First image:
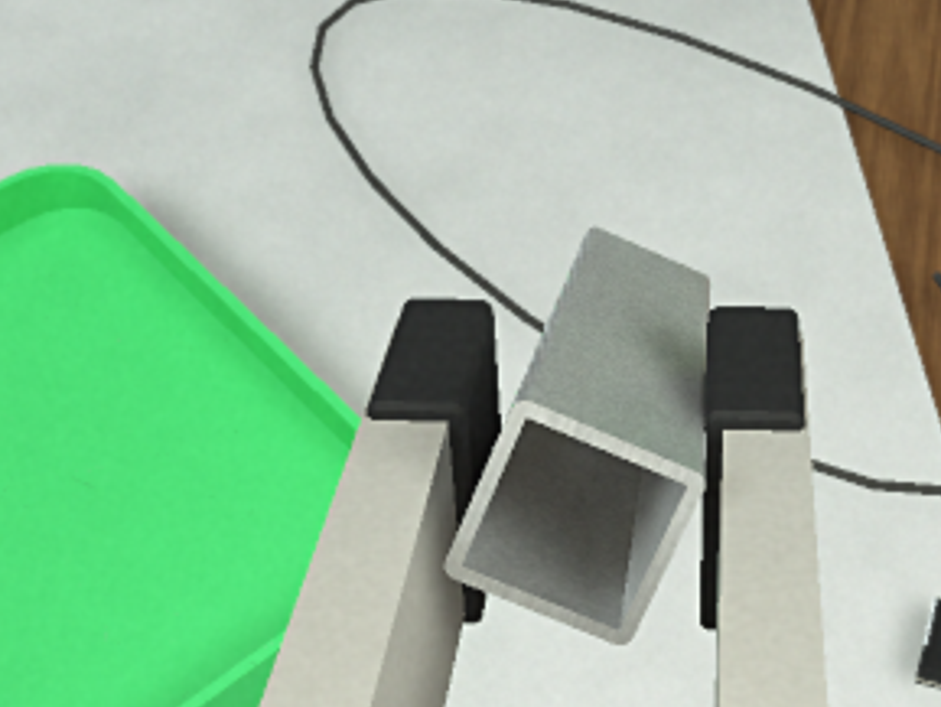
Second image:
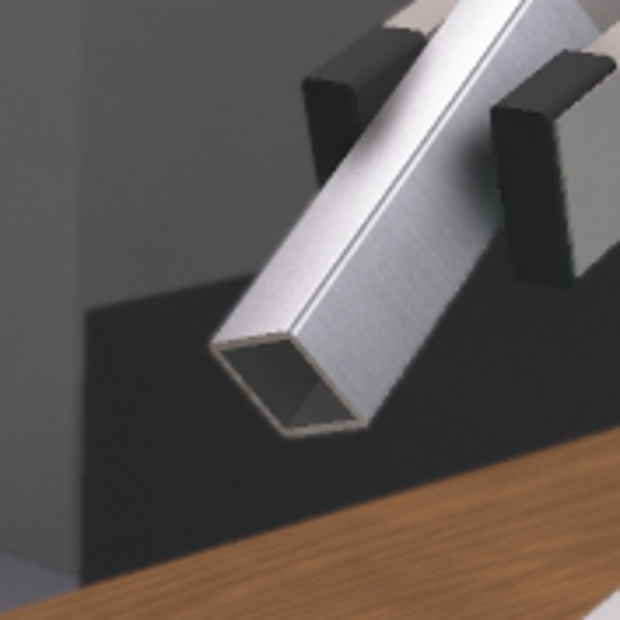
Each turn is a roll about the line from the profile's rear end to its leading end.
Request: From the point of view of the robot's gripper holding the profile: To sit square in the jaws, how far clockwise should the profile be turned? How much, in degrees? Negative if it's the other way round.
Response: -23
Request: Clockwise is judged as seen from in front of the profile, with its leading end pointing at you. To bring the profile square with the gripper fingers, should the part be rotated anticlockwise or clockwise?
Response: Clockwise
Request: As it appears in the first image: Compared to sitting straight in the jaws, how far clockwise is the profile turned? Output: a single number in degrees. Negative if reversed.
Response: 23
